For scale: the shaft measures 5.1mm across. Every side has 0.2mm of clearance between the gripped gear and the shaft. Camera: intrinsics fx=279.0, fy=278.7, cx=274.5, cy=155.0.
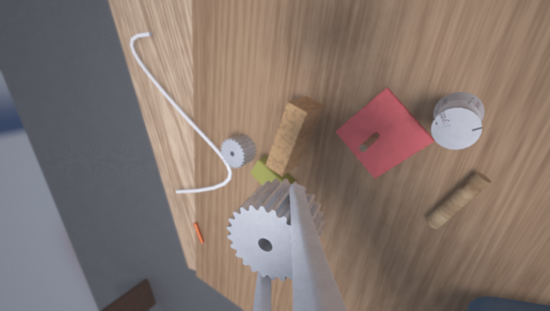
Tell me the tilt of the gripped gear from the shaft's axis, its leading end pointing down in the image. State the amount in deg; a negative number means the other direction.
-2
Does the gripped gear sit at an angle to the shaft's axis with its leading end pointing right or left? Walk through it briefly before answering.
Leading end at (287, 212)
20 mm back along its center line: (265, 244)
If it were straight, that would be at (257, 239)
The difference has a component of 7.6 px right
At about 2.61 px/mm, that's 7.6 / 2.61 = 2.9 mm
Its rear end leans asin(2.9 / 20) = 8° that way, so its leading end points left
Final answer: left
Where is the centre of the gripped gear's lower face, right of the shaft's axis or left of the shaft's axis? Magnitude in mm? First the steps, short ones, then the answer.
Leading end at (287, 212), shaft at (363, 148)
Gap along the axis ≈ 90.8 mm
Pushed straight on, it lands at (357, 148)
Its miss has a component of 5.2 px left
Scale that way ≈ 1.55 px/mm
Offset = 5.2 / 1.55 = 3.4 mm
Final answer: left, 3.4 mm
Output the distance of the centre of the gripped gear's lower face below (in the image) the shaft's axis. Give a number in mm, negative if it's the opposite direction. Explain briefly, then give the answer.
Leading end at (287, 212), shaft at (363, 148)
Gap along the axis ≈ 90.8 mm
Pushed straight on, it lands at (357, 148)
Its miss has a component of 1.5 px down in the image
Scale that way ≈ 1.46 px/mm
Offset = 1.5 / 1.46 = 1.0 mm
Final answer: +1.0
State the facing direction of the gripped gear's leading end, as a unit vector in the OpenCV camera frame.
[0.41, -0.37, 0.83]
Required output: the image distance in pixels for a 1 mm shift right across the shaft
1.6
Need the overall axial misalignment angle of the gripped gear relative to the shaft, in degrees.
9°
